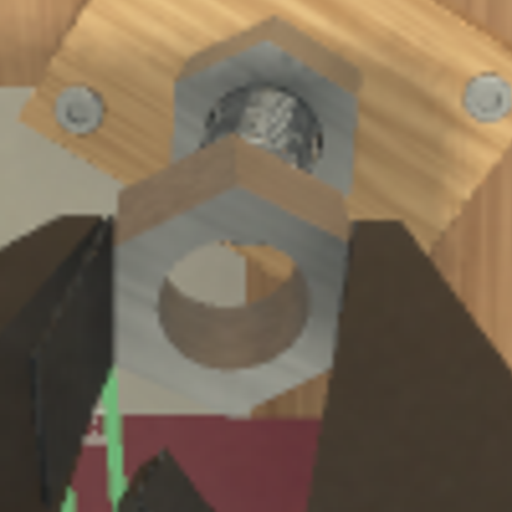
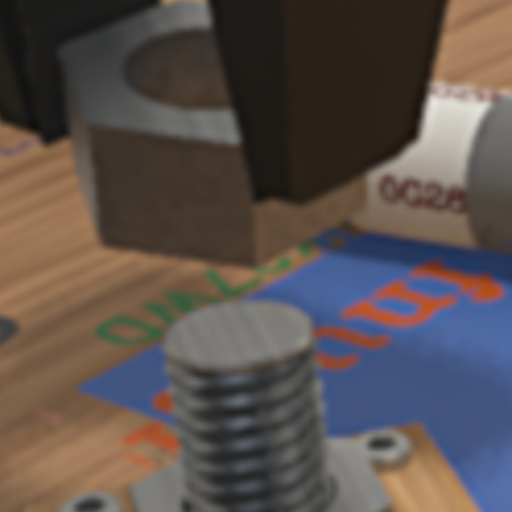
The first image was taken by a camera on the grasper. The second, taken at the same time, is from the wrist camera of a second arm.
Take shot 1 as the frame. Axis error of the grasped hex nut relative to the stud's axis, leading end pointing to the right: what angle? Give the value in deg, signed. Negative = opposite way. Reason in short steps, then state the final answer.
Leading end at (229, 246)
10 mm back along its center line: (234, 305)
If it were straight, that would be at (213, 297)
The difference has a component of 22.9 px to the right
At about 12.25 px/mm, that's 22.9 / 12.25 = 1.9 mm
Its rear end leans asin(1.9 / 10) = 11° that way, so its leading end points to the left
So: -11
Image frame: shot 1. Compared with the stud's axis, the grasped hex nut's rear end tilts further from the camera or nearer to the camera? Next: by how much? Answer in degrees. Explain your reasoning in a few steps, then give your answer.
Leading end at (229, 246)
10 mm back along its center line: (234, 305)
If it were straight, that would be at (213, 297)
The difference has a component of 2.3 px further from the camera
At about 10.87 px/mm, that's 2.3 / 10.87 = 0.2 mm
Its rear end leans asin(0.2 / 10) = 1° that way, so its leading end points nearer to the camera
So: further, 1°
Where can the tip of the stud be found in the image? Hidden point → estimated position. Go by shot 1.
(245, 194)
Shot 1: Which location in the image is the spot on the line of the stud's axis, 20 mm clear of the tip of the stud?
(215, 286)
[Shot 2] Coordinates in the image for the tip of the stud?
(238, 331)
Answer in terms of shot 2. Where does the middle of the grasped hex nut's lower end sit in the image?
(219, 190)
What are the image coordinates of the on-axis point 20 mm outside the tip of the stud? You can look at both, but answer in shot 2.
(205, 83)
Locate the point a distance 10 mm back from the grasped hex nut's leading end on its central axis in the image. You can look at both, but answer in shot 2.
(212, 69)
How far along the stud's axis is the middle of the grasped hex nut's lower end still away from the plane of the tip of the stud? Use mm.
11.8 mm
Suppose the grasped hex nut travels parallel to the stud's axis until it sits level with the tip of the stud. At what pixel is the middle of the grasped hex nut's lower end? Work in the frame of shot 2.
(238, 331)
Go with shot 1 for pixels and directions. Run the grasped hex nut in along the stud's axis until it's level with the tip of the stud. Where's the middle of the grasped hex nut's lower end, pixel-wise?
(246, 195)
